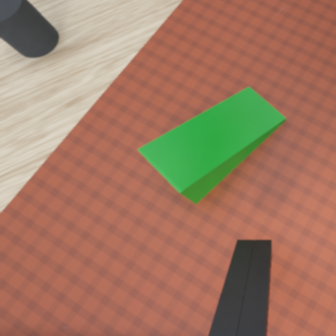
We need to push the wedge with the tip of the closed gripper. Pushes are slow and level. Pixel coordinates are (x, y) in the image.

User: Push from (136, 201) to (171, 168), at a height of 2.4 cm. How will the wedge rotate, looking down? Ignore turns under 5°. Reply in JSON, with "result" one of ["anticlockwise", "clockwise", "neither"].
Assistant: {"result": "neither"}
